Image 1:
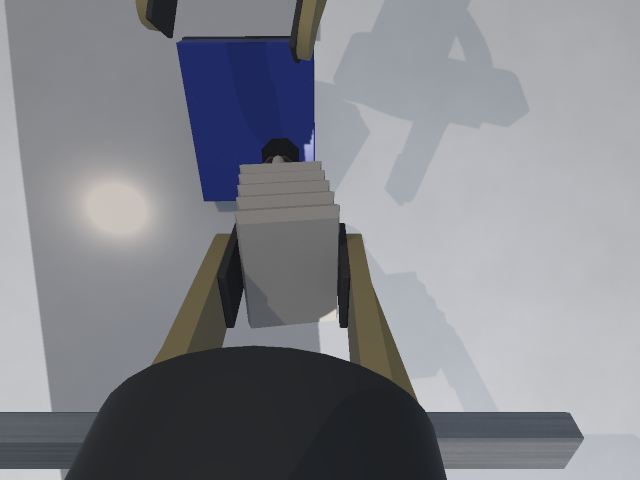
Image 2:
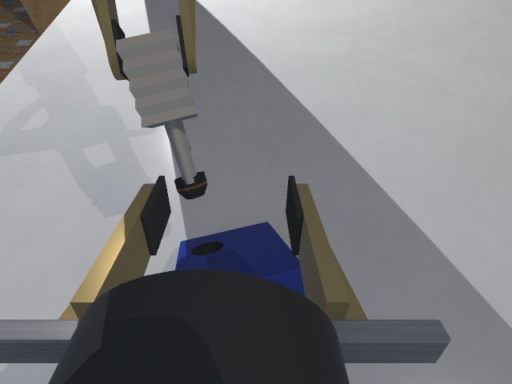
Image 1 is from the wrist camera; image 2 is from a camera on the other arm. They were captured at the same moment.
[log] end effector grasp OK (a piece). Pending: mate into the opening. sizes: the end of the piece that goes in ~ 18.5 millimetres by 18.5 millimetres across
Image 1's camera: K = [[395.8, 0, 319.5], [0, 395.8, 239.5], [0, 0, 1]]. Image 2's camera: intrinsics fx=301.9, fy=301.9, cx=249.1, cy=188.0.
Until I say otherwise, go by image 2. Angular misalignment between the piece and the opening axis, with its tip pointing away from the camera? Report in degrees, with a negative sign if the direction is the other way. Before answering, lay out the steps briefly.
If it were straight, the piece would be seen about 80° from end-on
It's seen about 78° from end-on
Its tail end leans 80 - 78 = 2° nearer to the camera, so its tip points further from the camera
So: 2
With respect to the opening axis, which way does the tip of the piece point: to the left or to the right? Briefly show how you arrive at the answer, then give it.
Tip at [195, 196]
50 mm back along its center line: [171, 115]
If it were straight, that would be at [177, 114]
The difference has a component of 6.3 px to the left
At about 1.74 px/mm, that's 6.3 / 1.74 = 3.6 mm
Its tail end leans asin(3.6 / 50) = 4° that way, so its tip points to the right
So: right
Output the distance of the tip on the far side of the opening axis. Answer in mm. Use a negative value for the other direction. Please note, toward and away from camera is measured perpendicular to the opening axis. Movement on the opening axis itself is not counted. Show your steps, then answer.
Image 2: tip at [195, 196], opening at [207, 248]
Image 1: tip at [278, 170], opening at [280, 156]
Let g be the gap along the axis, d the offset away from image 2's camera, and s the offset to the right in image 2
s ≈ -0.1 mm
In image 2 it looks 32.5 mm out along the axis: 0.94 g + 0.34 d = 32.5
In image 1 it looks 6.9 mm out along the axis: 0.35 g + 0.93 d + 0.14 s = 6.9
Solving: g = 36.9 mm, d = -6.5 mm
So: -6.5
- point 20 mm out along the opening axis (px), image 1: [279, 169]
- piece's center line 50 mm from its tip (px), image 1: [284, 216]
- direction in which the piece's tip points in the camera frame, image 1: [-0.14, -0.50, 0.85]
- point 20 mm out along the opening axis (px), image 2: [201, 219]
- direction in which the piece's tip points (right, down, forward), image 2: [0.24, 0.94, 0.22]
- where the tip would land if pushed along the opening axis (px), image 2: [207, 251]
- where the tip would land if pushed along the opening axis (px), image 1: [279, 145]
